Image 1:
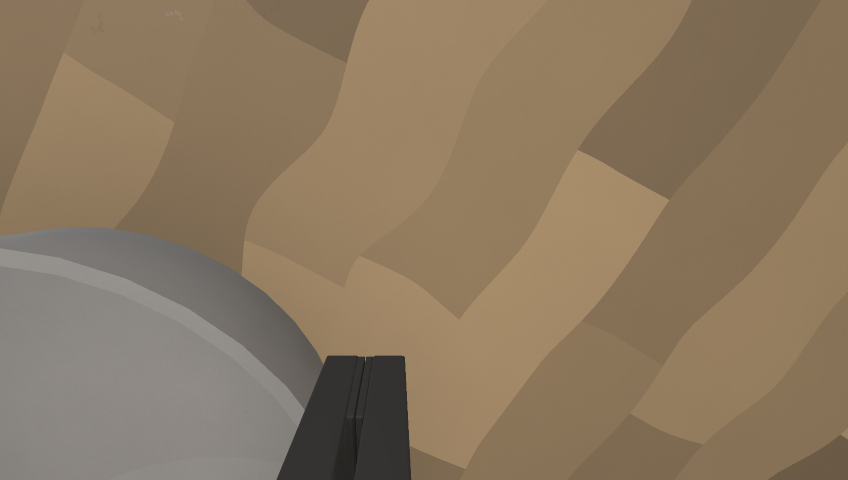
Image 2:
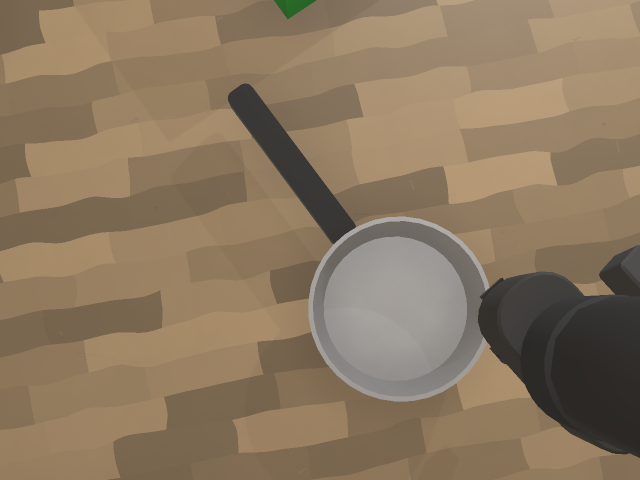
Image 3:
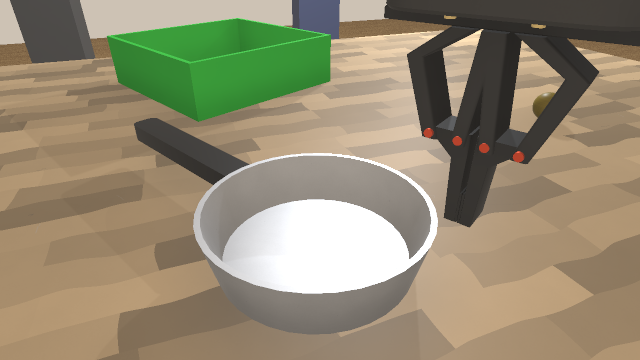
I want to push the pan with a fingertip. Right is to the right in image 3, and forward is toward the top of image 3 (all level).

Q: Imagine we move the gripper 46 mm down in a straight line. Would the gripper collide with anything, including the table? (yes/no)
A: yes
